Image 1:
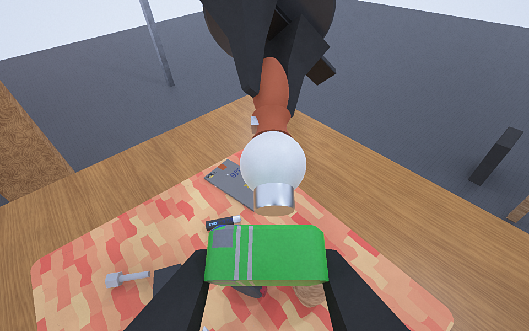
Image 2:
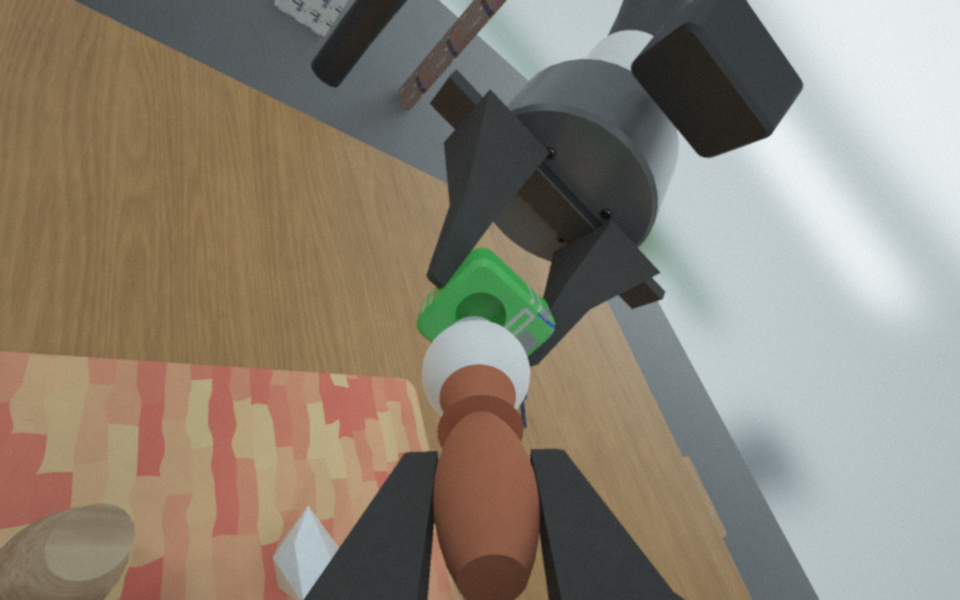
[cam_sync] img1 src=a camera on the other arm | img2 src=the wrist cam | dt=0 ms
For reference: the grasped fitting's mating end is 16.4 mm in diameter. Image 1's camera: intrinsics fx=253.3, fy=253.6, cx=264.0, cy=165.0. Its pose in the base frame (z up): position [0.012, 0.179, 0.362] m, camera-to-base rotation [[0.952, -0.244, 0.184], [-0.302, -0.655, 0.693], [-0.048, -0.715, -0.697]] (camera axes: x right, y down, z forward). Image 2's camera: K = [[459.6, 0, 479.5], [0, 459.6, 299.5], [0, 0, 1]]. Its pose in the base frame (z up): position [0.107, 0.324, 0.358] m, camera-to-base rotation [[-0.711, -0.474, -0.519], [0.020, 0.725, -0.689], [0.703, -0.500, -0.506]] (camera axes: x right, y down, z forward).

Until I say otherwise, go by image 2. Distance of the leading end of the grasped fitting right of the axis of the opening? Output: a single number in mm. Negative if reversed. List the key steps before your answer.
Tip at (473, 340), opening at (480, 316)
Gap along the axis ≈ 10.0 mm
Pushed straight in, it lands at (473, 326)
Its miss has a component of 8.1 px left
Scale that way ≈ 3.07 px/mm
Offset = 8.1 / 3.07 = 2.6 mm
Answer: -2.6
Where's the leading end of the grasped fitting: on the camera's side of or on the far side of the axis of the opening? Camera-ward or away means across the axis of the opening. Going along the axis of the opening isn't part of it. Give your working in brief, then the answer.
Image 2: tip at (473, 340), opening at (480, 316)
Image 1: tip at (274, 211), opening at (277, 234)
Let g be the gap along the axis, d the offset away from image 2's camera, and s the offset to the right in image 2
s ≈ -2.7 mm
In image 2 it looks 7.1 mm out along the axis: 0.39 g + 0.92 d + 0.02 s = 7.1
In image 1 it looks 8.8 mm out along the axis: 0.98 g - 0.14 d + 0.16 s = 8.8
Solving: g = 9.9 mm, d = 3.6 mm
Answer: far side
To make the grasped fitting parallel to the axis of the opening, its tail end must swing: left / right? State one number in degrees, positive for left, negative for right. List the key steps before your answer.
Tip at (473, 340)
50 mm back along its center line: (481, 445)
If it were straight, that would be at (474, 446)
The difference has a component of 7.0 px right
At about 4.87 px/mm, that's 7.0 / 4.87 = 1.4 mm
Its tail end leans asin(1.4 / 50) = 2° that way, so its tip points left
Answer: 2
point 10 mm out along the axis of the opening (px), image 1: (276, 207)
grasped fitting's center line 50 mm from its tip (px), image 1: (271, 110)
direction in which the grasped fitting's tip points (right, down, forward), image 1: [0.02, 0.90, -0.44]
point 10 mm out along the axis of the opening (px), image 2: (481, 329)
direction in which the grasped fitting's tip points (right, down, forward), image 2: [-0.05, -0.35, 0.94]
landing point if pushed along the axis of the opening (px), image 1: (275, 237)
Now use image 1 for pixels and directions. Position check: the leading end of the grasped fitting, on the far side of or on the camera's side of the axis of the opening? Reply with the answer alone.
far side
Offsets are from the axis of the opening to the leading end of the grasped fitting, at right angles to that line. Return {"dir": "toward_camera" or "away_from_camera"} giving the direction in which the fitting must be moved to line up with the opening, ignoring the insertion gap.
{"dir": "toward_camera"}
